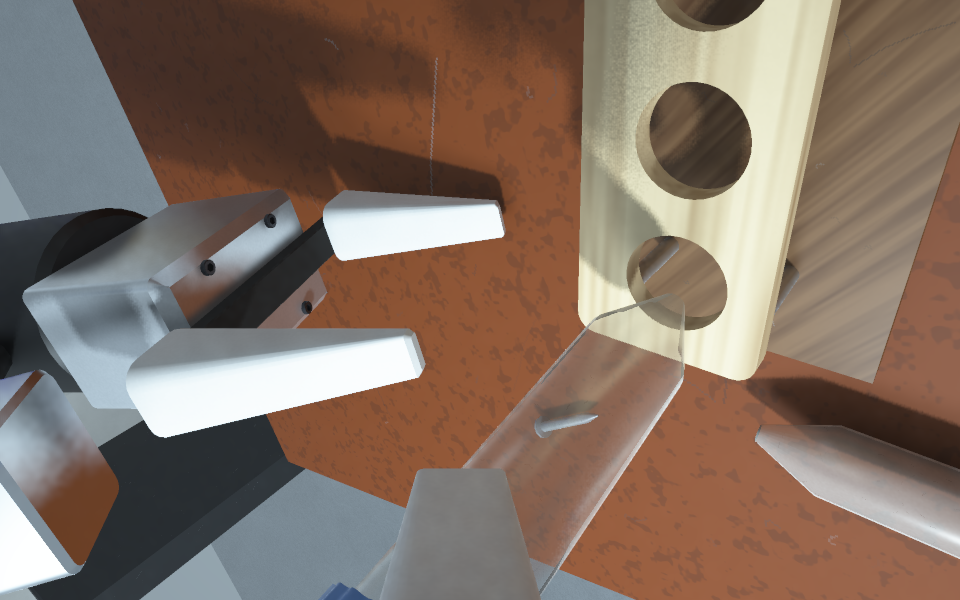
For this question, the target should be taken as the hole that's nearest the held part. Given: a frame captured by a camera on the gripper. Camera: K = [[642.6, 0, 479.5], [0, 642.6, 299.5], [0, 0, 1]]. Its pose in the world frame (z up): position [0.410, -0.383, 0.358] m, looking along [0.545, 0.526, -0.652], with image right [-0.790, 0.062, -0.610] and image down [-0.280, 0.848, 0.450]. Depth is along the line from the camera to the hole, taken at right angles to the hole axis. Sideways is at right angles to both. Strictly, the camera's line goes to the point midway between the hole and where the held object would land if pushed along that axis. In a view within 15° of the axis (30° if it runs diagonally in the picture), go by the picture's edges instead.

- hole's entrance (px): (674, 284)
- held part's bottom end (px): (672, 303)
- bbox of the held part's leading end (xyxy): [661, 293, 684, 313]
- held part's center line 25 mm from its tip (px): (618, 374)
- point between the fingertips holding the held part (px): (460, 548)
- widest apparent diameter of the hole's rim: 107 px
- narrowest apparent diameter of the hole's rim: 87 px
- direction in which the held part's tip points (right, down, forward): [0.60, -0.54, 0.59]
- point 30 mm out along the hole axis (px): (607, 354)
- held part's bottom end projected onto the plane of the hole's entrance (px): (678, 297)
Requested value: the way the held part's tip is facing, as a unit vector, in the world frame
[0.00, -0.11, -0.99]
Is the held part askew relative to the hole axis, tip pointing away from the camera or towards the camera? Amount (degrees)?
5° towards
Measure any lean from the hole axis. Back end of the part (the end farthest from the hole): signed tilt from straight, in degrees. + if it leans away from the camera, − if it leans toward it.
5°
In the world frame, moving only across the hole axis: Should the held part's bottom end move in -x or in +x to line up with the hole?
+x
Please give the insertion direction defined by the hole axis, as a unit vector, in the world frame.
[0.00, 0.00, -1.00]
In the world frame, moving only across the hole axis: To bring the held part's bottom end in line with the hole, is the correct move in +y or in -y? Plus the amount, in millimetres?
3.0 mm -y
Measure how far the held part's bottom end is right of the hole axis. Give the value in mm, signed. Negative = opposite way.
2.5
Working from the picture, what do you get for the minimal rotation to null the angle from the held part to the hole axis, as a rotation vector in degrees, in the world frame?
[6, 0, 0]
